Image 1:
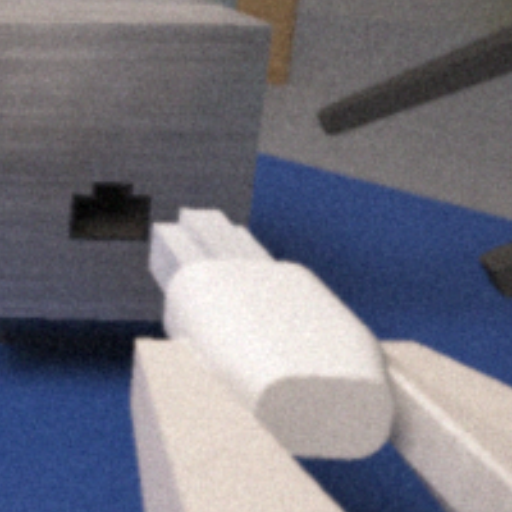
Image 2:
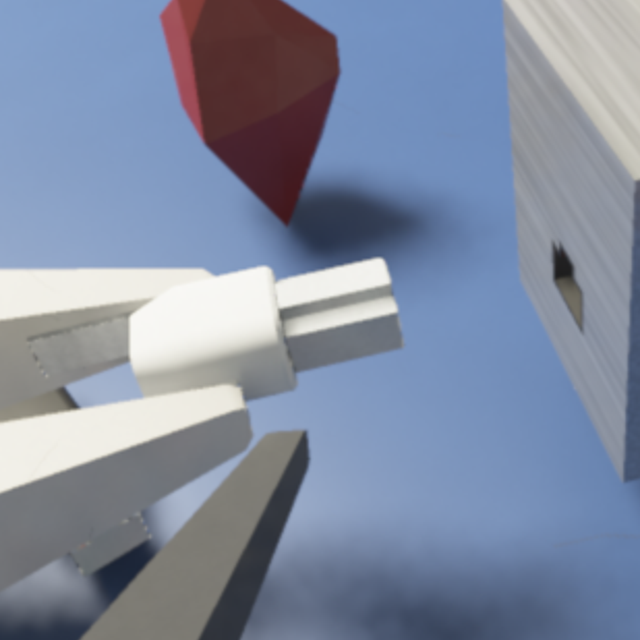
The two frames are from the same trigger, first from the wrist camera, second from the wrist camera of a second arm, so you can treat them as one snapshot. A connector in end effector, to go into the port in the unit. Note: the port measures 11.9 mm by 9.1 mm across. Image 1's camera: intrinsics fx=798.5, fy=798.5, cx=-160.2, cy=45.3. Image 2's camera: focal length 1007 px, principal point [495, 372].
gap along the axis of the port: 26.1 mm
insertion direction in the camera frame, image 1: [0.04, -0.21, 0.98]
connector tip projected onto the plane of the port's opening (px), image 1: [133, 174]
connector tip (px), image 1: [194, 246]
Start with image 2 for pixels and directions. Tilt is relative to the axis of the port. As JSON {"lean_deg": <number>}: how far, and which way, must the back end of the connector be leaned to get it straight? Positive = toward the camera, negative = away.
{"lean_deg": 2}
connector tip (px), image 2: [393, 302]
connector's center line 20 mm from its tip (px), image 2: [247, 335]
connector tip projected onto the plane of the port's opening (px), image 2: [574, 258]
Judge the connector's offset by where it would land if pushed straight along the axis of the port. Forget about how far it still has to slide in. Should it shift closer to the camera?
No
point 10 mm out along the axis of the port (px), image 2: [502, 302]
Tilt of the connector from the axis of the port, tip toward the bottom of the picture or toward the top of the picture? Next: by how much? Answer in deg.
1 deg down
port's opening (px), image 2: [567, 286]
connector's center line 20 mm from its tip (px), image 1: [258, 331]
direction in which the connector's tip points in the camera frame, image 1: [0.08, -0.23, 0.97]
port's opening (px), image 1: [109, 217]
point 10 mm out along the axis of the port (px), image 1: [128, 244]
